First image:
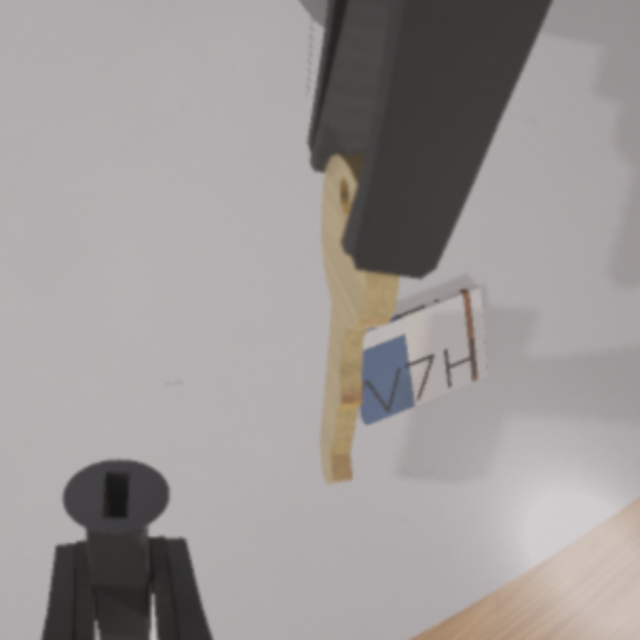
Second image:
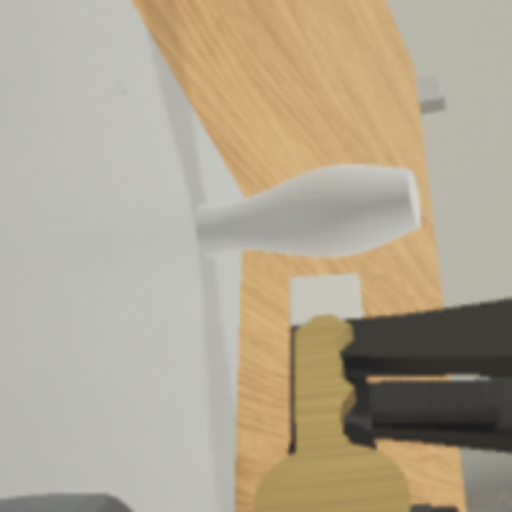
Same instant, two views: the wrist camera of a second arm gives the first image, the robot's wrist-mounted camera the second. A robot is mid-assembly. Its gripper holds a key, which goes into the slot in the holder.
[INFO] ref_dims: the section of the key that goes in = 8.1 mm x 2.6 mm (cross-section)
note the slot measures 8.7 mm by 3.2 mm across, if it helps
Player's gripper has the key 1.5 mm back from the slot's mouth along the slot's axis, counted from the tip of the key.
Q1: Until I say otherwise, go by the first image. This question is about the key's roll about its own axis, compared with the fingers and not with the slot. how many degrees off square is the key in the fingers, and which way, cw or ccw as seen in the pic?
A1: 4.5° ccw
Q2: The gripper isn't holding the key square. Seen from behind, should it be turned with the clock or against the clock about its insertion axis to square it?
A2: It should be turned with the clock.
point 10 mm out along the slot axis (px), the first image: (111,438)
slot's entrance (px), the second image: (332,450)
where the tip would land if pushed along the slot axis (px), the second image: (323,314)
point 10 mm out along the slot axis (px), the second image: (334,497)
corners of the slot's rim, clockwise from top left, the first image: (105,472), (129,472), (127,518), (101,518)
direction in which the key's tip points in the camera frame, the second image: [-0.02, -0.45, 0.89]
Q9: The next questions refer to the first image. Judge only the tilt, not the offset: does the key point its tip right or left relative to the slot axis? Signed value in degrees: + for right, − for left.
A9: 0.0
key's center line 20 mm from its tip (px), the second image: (328,422)
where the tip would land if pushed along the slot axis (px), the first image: (332,486)
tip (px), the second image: (324,321)
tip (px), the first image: (334,477)
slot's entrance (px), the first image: (116,495)
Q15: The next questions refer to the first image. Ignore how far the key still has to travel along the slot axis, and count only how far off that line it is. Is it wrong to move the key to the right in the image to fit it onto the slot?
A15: Yes
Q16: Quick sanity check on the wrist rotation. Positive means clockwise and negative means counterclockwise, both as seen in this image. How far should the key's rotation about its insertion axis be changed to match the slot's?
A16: 4.5°
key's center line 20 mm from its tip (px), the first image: (347,353)
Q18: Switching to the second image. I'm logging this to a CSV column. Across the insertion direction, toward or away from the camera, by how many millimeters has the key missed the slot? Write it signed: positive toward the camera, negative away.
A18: 28
